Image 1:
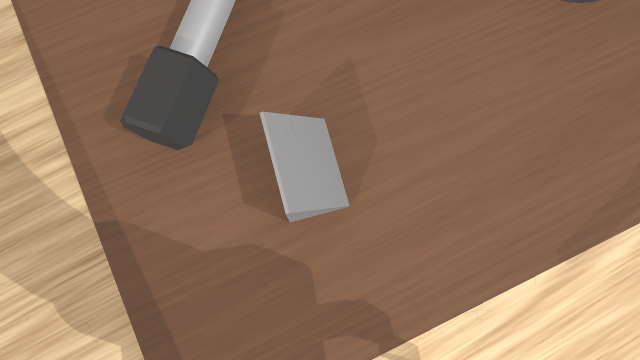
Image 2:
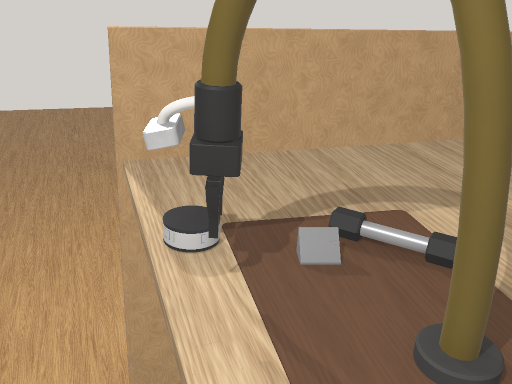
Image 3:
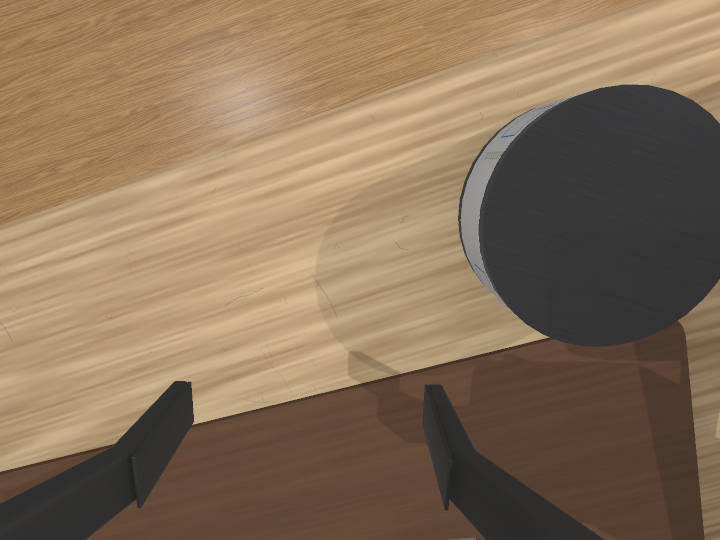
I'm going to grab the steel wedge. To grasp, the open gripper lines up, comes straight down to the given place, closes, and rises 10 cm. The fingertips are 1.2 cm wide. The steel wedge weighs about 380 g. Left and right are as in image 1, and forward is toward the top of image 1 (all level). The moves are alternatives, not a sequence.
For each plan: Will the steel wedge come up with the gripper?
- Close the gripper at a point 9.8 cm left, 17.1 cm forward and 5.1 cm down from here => No
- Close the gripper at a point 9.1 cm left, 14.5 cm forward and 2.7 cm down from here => No
